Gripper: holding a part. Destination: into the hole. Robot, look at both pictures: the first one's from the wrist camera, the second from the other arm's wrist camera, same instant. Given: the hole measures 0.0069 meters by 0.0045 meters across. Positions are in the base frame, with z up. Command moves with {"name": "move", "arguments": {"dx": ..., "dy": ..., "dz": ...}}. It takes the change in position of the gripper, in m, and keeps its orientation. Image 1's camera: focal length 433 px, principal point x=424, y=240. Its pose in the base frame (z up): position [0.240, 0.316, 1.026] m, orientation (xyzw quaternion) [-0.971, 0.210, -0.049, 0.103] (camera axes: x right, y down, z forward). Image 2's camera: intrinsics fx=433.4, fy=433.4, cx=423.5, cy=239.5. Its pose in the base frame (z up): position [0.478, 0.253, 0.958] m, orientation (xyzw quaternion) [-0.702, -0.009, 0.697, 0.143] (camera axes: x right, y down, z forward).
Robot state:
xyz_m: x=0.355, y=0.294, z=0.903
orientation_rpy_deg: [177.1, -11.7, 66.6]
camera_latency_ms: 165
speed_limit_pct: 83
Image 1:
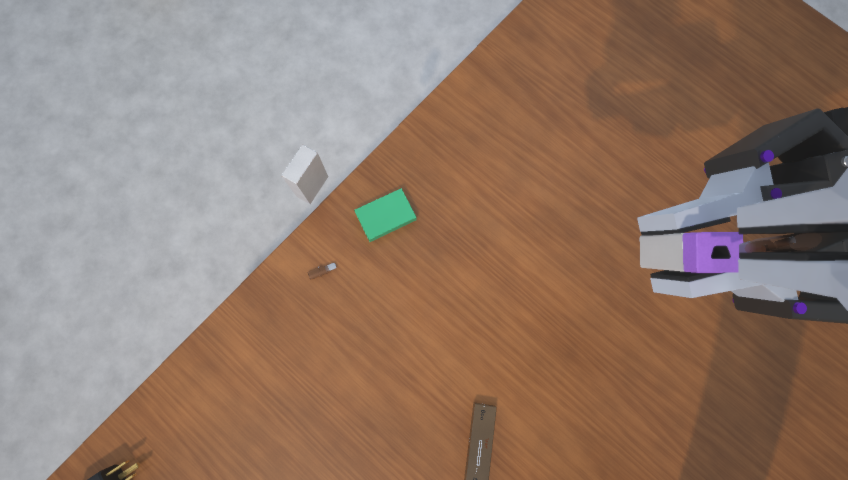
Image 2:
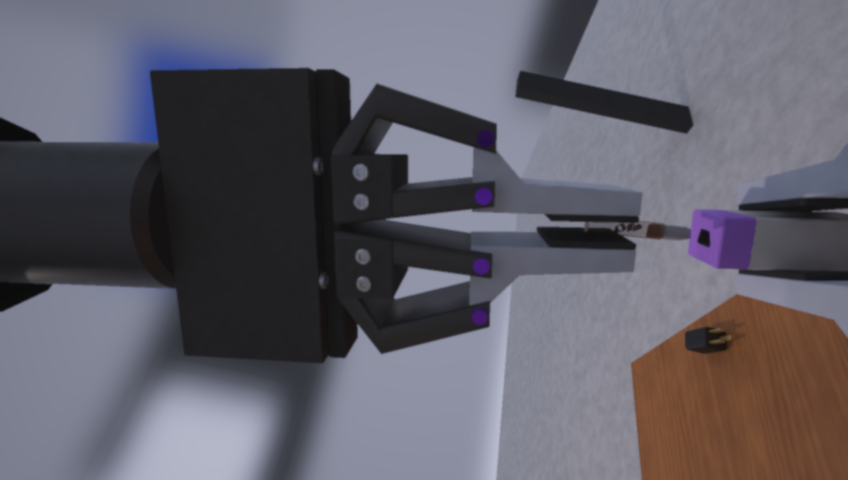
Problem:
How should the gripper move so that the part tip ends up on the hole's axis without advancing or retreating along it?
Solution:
{"name": "move", "arguments": {"dx": -0.004, "dy": 0.000, "dz": 0.000}}
